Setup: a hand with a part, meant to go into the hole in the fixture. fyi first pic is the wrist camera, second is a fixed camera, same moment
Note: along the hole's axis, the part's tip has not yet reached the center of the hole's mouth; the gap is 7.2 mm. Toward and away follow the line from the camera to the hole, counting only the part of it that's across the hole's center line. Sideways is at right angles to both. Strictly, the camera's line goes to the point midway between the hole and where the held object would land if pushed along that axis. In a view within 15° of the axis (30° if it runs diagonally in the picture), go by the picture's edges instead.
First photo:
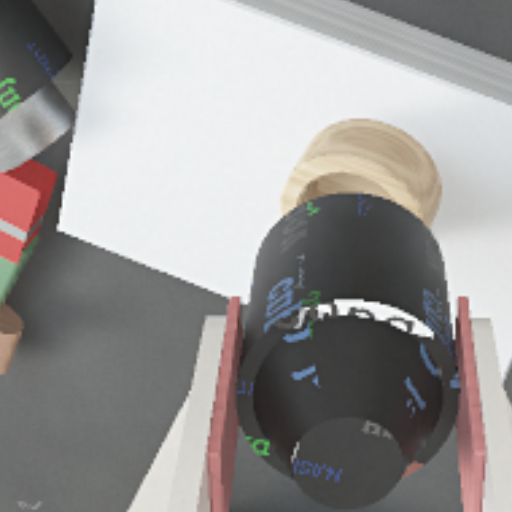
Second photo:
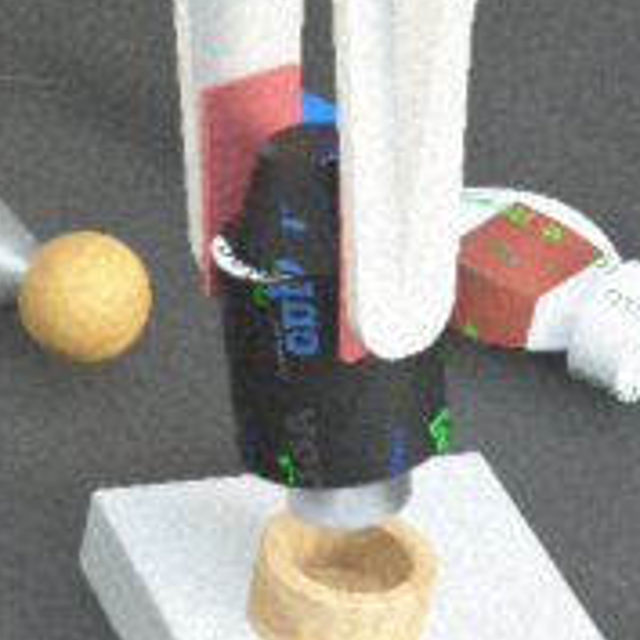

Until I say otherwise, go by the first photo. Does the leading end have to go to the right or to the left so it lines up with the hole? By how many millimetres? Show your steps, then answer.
Leading end at (350, 248), hole at (350, 220)
Gap along the axis ≈ 7.2 mm
Pushed straight in, it lands at (363, 221)
Its miss has a component of 11.5 px to the right
Scale that way ≈ 6.38 px/mm
Offset = 11.5 / 6.38 = 1.8 mm
So: 1.8 mm left
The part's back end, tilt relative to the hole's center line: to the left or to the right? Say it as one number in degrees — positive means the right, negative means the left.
12
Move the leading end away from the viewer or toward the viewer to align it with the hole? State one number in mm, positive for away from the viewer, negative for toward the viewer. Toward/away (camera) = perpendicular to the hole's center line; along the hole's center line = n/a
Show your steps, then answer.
The first photo: leading end at (350, 248), hole at (350, 220)
The second photo: leading end at (350, 500), hole at (349, 551)
Let g be the gap along the axis, d the offset away from the first photo's camera, and s the offset to the right in the first photo
s ≈ 1.8 mm
In the first photo it looks 3.8 mm out along the axis: 0.63 g + 0.78 d - 0.01 s = 3.8
In the second photo it looks -1.6 mm across the axis (right is positive): 0.92 d - 0.4 s = -1.6
Solving: g = 7.2 mm, d = -1.0 mm
So: 1.0
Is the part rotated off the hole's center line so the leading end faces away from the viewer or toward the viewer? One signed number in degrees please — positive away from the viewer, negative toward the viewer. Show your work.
Leading end at (350, 248)
50 mm back along its center line: (347, 453)
If it were straight, that would be at (230, 491)
The difference has a component of 69.6 px toward the viewer
At about 5.81 px/mm, that's 69.6 / 5.81 = 12.0 mm
Its back end leans asin(12.0 / 50) = 14° that way, so its leading end points away from the viewer
So: 14
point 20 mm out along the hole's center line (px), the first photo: (311, 299)
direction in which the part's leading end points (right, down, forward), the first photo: [-0.05, -0.36, 0.93]
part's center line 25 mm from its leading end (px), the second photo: (331, 332)
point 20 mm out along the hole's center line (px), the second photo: (380, 431)
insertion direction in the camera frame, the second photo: [-0.07, 0.73, 0.68]
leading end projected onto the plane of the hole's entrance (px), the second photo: (339, 543)
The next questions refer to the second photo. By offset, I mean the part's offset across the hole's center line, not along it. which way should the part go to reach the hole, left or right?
right
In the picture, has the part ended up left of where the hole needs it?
Yes
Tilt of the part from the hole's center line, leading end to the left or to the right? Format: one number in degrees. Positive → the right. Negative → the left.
18
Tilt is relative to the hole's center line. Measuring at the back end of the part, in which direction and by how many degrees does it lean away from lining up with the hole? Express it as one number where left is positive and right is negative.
+18°
